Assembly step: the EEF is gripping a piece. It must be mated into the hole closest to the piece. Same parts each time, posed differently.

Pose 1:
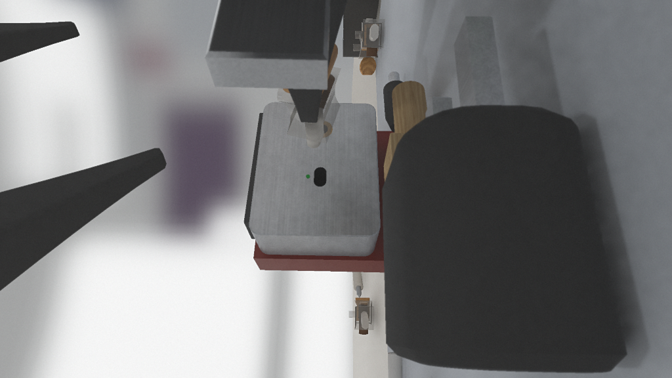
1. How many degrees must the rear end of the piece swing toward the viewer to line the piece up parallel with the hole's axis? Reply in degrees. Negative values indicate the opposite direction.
+3

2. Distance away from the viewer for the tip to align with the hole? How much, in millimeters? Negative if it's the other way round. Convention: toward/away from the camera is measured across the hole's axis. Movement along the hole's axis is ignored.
-4.2
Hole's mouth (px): (320, 176)
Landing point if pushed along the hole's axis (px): (317, 169)
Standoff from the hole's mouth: 25.4 mm

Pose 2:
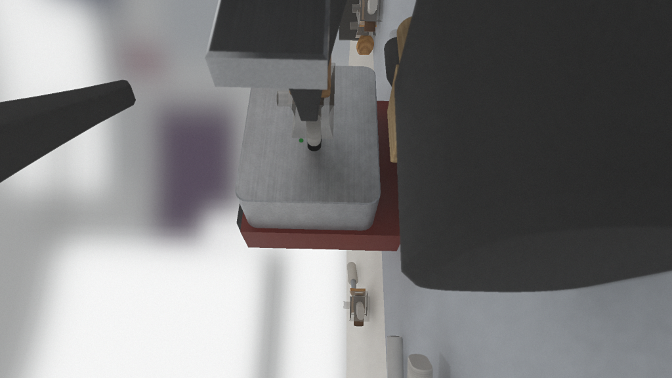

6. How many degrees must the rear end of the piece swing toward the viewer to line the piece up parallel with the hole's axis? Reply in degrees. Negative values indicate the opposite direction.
0

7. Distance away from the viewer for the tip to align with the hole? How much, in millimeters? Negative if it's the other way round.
+0.1
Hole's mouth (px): (314, 141)
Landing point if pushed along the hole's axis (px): (314, 141)
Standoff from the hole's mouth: 3.4 mm

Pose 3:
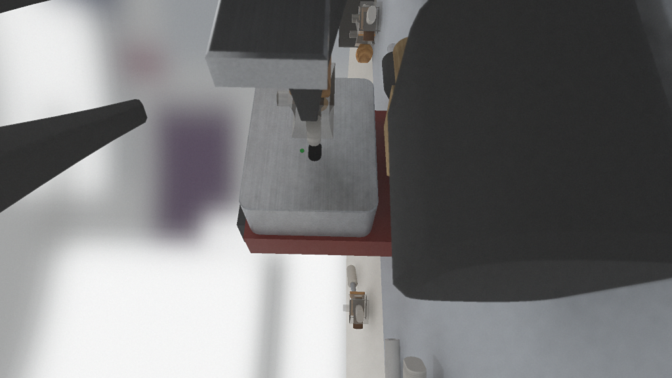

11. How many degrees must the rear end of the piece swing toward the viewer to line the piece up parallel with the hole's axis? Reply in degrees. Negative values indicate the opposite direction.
0

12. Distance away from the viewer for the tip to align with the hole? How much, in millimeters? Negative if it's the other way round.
0.0
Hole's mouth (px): (314, 151)
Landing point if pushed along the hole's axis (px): (314, 151)
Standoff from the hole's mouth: 11.2 mm

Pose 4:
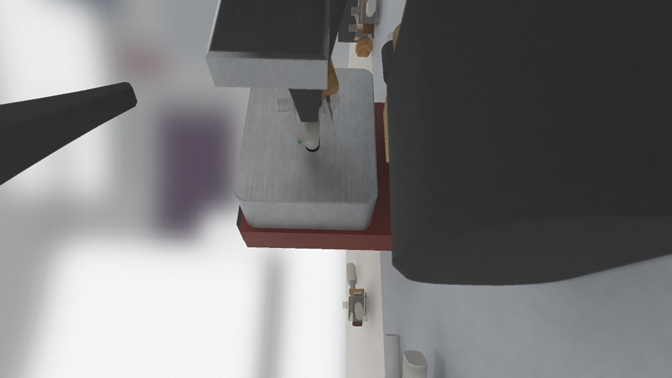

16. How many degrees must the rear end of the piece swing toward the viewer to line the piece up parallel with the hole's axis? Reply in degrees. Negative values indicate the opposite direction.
+3

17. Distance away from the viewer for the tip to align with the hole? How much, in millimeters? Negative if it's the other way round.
+3.0
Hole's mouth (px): (312, 142)
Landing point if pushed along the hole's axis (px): (311, 147)
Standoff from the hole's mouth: 5.9 mm

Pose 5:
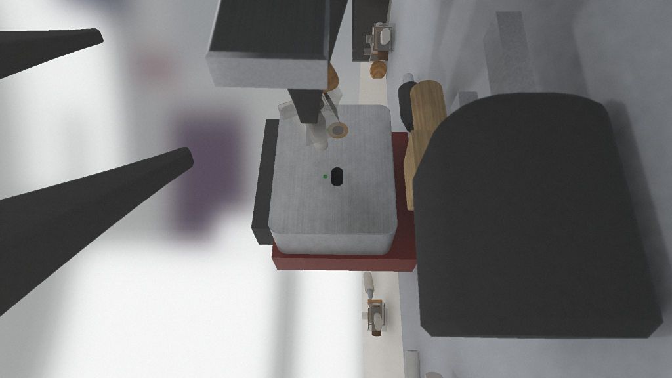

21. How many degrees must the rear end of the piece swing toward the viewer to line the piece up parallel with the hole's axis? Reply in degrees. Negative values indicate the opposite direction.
+5
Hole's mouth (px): (337, 176)
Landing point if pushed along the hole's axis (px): (322, 176)
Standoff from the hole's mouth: 28.7 mm

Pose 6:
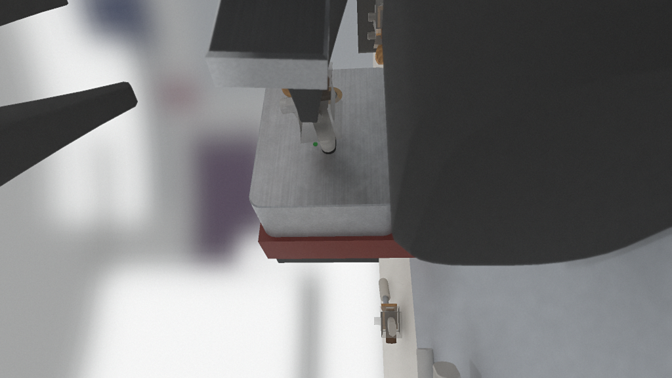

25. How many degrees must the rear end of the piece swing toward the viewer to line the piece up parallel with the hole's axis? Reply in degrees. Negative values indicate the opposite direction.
+5

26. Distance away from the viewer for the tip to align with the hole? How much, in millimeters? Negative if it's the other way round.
0.0
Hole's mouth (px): (329, 144)
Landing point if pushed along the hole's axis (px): (329, 144)
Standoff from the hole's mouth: 0.7 mm

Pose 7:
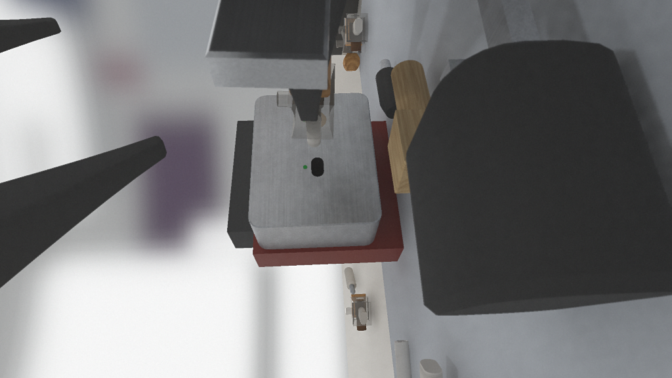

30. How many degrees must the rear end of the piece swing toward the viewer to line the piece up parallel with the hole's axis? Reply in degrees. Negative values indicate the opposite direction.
+1

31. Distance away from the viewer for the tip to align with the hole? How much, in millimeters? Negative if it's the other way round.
-1.5
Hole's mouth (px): (317, 166)
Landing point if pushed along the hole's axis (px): (315, 164)
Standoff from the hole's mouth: 21.3 mm

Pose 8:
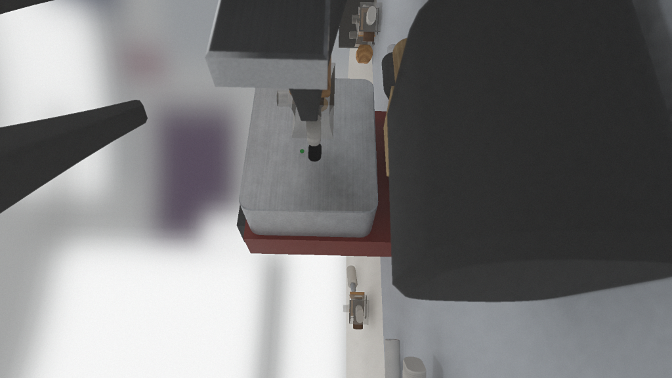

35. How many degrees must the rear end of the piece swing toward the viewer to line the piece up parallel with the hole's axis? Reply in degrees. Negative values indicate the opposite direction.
0

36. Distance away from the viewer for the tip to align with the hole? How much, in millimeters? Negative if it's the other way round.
0.0
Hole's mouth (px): (314, 151)
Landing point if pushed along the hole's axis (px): (314, 151)
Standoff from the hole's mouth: 11.6 mm
